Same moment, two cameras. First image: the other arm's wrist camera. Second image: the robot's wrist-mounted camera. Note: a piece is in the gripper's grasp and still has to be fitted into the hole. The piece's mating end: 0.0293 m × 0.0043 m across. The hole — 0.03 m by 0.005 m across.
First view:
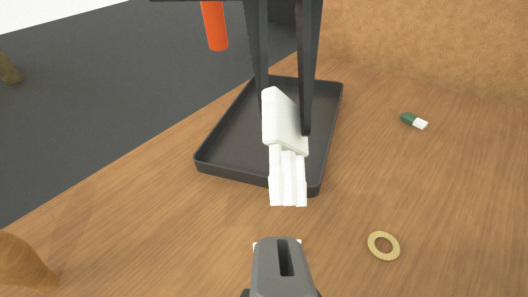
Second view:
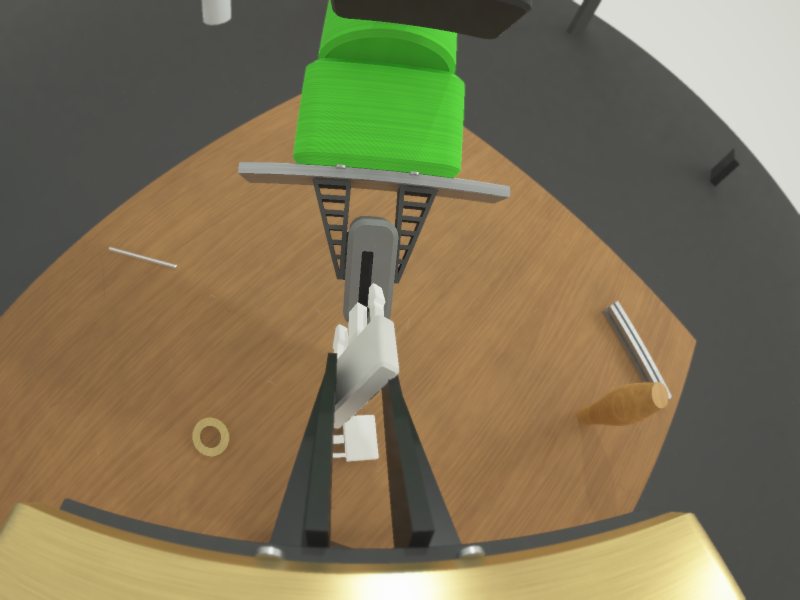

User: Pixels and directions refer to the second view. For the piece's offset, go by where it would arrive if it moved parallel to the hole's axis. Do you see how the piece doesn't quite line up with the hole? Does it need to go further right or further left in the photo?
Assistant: It needs to go further right.

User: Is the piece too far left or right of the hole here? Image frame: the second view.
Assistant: left

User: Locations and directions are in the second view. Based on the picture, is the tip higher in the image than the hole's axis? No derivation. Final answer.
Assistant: no

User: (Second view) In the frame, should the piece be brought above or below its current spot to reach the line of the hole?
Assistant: Above

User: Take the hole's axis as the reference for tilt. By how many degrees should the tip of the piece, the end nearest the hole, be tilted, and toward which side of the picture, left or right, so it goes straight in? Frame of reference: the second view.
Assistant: 2° to the left

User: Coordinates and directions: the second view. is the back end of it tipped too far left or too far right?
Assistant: left

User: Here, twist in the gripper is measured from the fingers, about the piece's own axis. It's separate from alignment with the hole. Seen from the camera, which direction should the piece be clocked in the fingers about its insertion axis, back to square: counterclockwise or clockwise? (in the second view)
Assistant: counterclockwise

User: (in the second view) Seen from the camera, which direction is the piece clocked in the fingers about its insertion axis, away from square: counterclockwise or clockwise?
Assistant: clockwise

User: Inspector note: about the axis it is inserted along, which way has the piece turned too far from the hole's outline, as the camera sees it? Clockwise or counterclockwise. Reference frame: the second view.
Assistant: clockwise

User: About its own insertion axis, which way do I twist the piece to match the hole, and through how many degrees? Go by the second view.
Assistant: Counterclockwise, through 31 degrees.

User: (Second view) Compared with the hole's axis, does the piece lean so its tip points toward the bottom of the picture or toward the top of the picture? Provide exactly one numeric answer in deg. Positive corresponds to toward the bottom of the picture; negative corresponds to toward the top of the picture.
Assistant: -18

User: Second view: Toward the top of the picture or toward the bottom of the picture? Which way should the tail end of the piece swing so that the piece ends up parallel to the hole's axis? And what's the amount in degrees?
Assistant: 18 deg up
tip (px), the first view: [290, 205]
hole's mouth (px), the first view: [284, 255]
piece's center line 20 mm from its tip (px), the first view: [288, 158]
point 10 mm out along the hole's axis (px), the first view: [284, 230]
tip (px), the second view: [357, 309]
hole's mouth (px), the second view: [365, 285]
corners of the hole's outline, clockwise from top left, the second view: [362, 250], [373, 251], [368, 318], [357, 317]
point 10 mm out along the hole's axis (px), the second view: [365, 291]
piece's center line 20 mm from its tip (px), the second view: [357, 342]
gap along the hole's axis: 18 mm
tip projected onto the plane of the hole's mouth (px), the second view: [357, 296]
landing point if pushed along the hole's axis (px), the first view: [290, 248]

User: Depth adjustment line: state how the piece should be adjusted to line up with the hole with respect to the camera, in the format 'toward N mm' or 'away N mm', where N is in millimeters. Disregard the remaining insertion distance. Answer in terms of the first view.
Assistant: toward 6 mm

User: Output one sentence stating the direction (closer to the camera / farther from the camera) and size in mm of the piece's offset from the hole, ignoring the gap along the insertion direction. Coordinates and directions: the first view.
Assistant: The piece is 6 mm farther from the camera.

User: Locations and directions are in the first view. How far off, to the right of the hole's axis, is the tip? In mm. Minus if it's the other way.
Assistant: +3

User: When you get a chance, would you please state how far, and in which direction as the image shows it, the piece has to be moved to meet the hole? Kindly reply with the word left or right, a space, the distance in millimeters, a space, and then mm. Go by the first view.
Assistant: left 3 mm
